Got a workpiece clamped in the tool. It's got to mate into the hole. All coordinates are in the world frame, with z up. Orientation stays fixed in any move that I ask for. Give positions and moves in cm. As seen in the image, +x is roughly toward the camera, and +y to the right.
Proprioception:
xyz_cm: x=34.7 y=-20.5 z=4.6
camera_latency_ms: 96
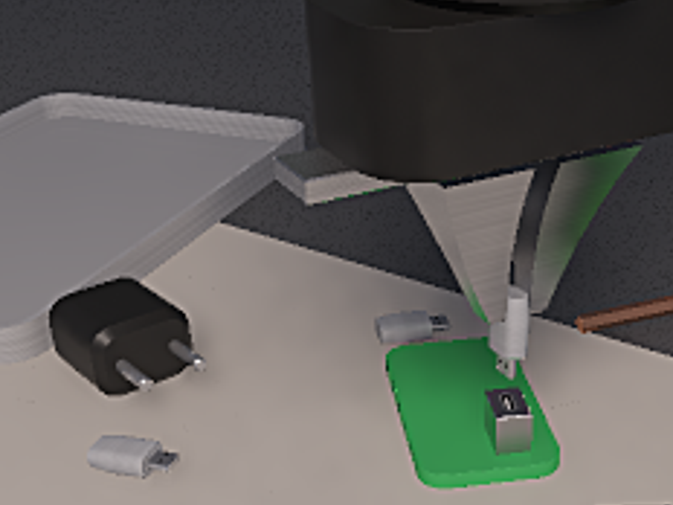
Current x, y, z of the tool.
x=34.7 y=-20.5 z=4.6
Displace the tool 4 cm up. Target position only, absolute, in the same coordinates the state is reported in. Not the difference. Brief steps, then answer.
Now at x=34.7 y=-20.5 z=4.6
Move by x=0.0 y=0.0 z=4.0
x: 34.7 + 0.0 = 34.7
y: -20.5 + 0.0 = -20.5
z: 4.6 + 4.0 = 8.6
So: x=34.7 y=-20.5 z=8.6
